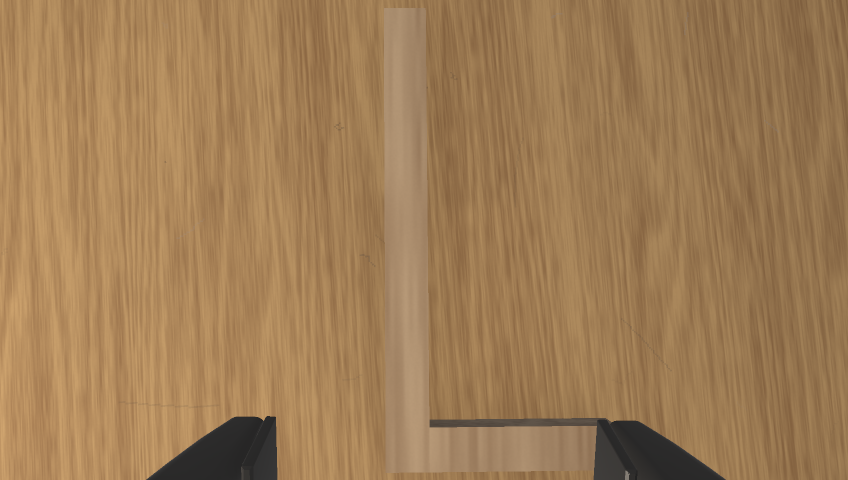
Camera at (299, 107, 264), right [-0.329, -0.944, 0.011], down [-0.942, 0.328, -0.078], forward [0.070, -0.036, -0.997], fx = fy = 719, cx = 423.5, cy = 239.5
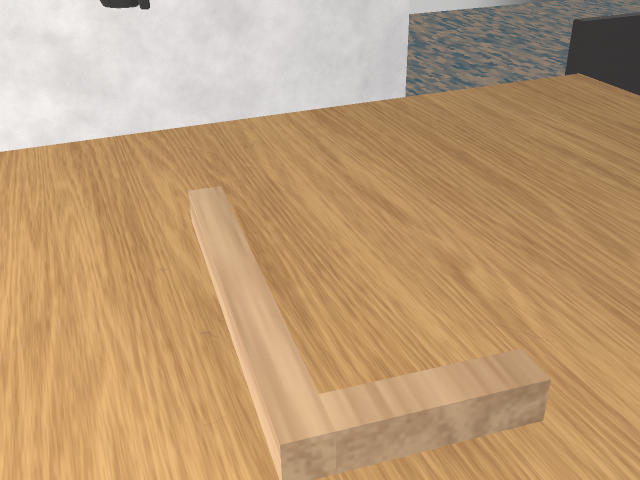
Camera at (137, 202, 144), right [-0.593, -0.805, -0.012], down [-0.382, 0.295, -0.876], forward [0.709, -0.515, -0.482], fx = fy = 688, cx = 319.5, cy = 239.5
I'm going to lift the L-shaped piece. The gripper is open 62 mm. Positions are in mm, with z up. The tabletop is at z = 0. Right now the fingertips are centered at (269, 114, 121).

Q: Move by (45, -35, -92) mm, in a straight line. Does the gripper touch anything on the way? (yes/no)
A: no

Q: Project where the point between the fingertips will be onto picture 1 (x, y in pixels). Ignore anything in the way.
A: (484, 225)

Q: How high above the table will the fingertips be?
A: 29 mm

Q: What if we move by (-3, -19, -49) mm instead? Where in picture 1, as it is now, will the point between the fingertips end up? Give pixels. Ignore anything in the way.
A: (503, 402)

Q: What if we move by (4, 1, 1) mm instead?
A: (426, 438)

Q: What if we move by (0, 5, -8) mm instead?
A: (413, 454)
